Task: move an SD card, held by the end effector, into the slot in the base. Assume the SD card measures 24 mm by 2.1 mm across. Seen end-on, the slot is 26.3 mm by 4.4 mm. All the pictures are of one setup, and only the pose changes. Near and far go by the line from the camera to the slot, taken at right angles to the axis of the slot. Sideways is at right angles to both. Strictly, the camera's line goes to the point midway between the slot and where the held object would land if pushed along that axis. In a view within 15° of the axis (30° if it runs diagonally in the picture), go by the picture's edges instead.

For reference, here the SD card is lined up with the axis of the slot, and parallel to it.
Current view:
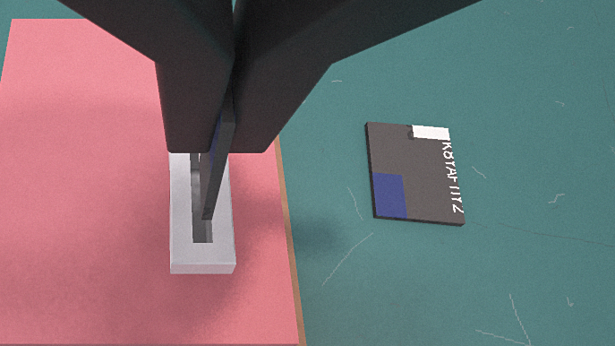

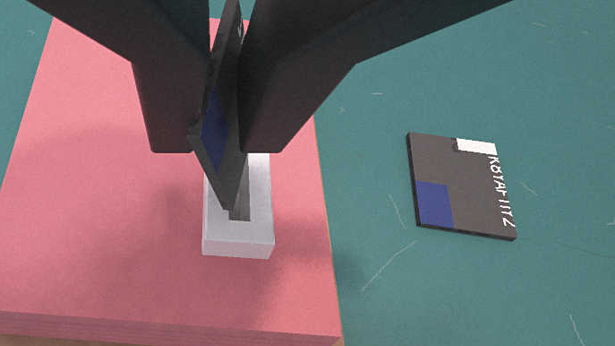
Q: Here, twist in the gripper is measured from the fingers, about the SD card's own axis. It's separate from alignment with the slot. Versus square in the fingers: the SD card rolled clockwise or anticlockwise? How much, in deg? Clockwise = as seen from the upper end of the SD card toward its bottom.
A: clockwise, 17°
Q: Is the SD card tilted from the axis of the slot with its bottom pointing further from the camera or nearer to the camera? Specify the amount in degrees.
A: further, 17°
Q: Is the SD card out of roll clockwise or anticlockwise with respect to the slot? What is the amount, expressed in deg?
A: clockwise, 14°
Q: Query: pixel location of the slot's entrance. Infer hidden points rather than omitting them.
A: (238, 169)

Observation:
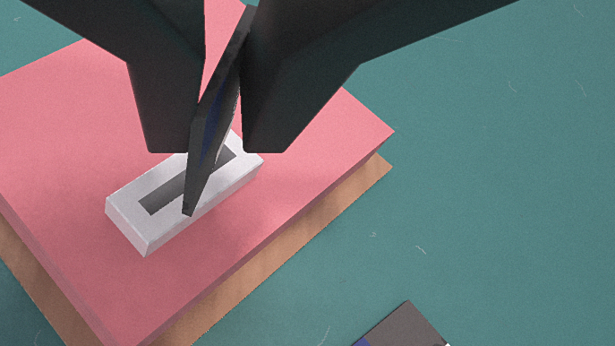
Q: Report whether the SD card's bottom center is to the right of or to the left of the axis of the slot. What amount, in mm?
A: right, 2.9 mm
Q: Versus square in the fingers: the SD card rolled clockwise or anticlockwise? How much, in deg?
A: clockwise, 24°
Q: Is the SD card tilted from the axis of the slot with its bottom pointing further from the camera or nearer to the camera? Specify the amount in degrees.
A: further, 6°
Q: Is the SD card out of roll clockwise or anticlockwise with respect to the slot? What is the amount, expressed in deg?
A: anticlockwise, 26°
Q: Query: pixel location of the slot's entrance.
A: (189, 177)

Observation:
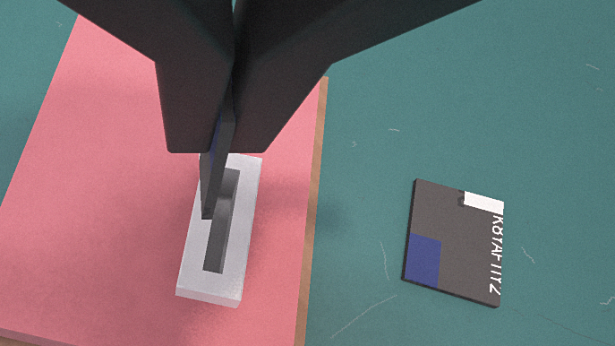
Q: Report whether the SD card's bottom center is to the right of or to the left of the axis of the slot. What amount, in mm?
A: left, 6.2 mm
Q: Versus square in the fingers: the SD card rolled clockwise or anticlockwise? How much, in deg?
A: 0°
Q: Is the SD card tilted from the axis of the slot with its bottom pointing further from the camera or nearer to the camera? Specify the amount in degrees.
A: 0°
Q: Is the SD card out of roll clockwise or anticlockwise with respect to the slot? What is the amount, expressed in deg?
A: anticlockwise, 13°
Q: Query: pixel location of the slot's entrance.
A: (222, 217)

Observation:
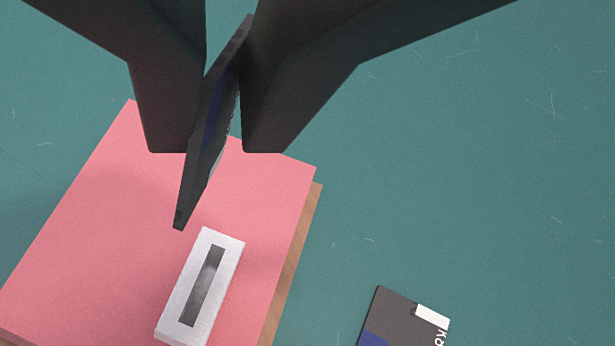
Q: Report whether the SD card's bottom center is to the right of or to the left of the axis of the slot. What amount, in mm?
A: left, 6.6 mm
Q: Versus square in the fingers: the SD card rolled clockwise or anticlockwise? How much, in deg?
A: clockwise, 24°
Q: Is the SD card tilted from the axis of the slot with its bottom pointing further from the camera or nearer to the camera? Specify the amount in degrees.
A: nearer, 10°
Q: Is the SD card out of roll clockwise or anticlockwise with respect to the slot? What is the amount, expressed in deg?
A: 0°
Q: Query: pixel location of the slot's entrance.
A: (202, 283)

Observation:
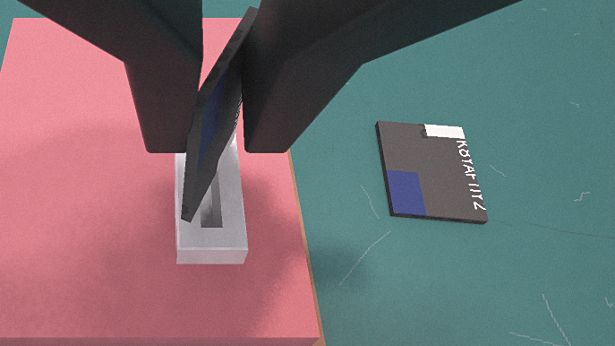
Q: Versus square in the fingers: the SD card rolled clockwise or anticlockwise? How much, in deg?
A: clockwise, 26°
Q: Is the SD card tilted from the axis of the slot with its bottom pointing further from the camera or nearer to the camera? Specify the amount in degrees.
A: 0°
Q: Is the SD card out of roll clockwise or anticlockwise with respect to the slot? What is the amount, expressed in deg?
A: clockwise, 26°
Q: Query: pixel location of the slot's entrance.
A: (208, 174)

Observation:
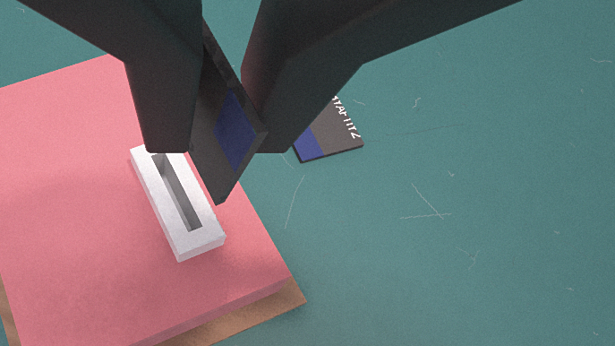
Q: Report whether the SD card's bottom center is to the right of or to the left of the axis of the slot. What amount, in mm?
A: right, 3.6 mm
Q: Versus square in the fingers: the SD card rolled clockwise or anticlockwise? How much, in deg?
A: anticlockwise, 25°
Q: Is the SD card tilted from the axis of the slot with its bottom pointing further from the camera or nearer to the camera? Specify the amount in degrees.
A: further, 8°
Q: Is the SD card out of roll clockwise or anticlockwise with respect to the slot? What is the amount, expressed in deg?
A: anticlockwise, 2°
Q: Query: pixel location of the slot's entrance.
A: (175, 189)

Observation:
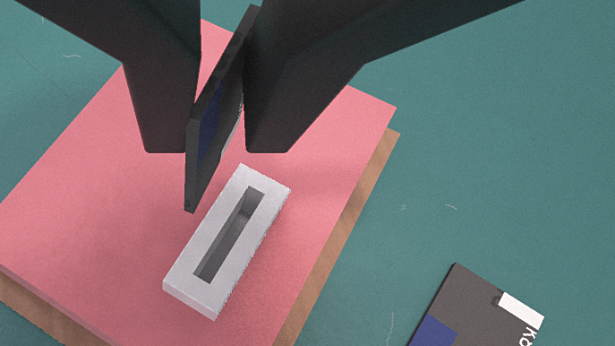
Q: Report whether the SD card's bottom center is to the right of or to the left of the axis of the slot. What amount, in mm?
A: left, 7.5 mm
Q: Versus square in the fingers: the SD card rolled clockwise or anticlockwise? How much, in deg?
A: clockwise, 26°
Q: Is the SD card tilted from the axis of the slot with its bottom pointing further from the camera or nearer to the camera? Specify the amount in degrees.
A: further, 2°
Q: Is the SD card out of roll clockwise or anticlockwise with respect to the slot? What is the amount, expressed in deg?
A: anticlockwise, 6°
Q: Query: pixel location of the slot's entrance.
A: (230, 232)
